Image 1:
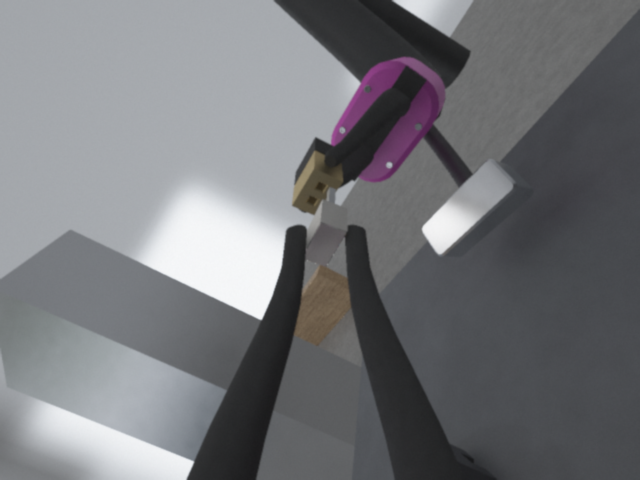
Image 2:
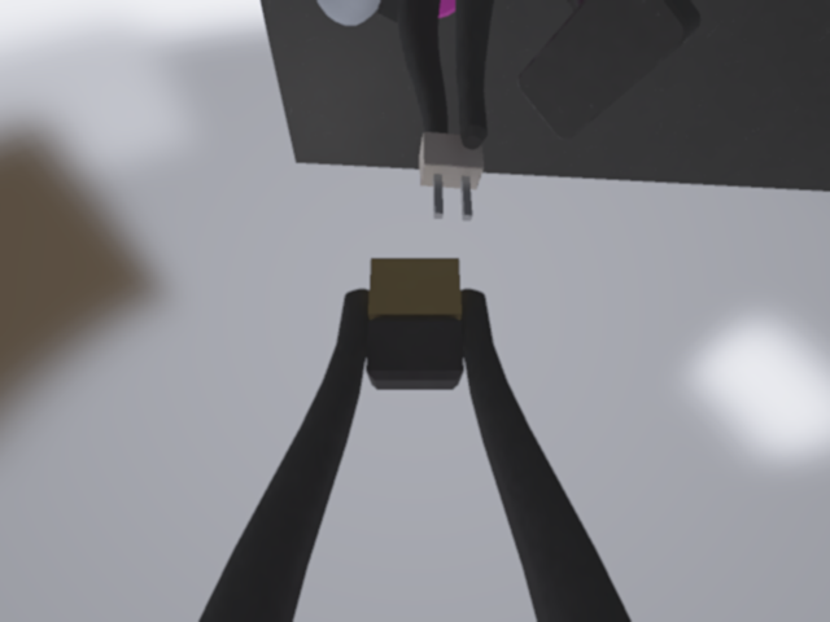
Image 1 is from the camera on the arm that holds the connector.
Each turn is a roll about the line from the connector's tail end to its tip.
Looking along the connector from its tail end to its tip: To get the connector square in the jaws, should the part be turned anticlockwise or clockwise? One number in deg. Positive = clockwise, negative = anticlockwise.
-23
